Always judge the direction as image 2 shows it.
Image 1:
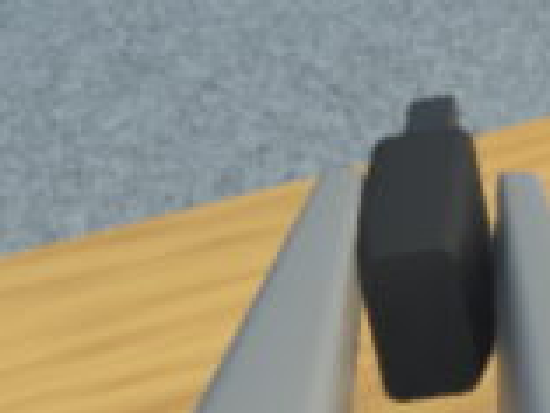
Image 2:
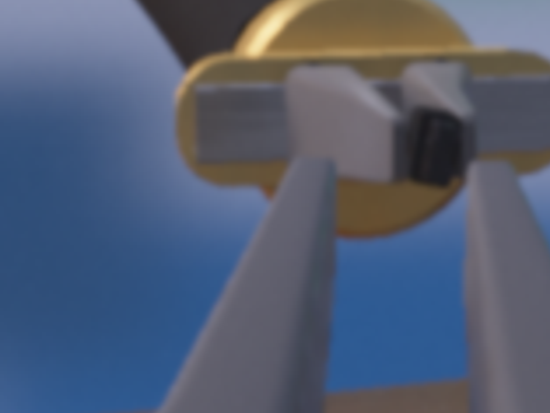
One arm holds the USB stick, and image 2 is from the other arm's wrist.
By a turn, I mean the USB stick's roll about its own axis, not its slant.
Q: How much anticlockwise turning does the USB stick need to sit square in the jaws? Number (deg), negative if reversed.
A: 12.1
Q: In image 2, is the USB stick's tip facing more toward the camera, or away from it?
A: Toward
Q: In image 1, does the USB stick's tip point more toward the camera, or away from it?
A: Away
